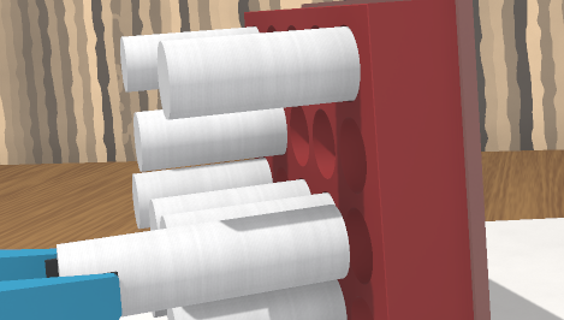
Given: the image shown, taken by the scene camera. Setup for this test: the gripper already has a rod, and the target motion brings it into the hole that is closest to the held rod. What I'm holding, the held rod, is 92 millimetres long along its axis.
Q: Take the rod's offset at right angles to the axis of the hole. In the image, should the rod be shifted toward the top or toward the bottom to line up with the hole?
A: Toward the bottom
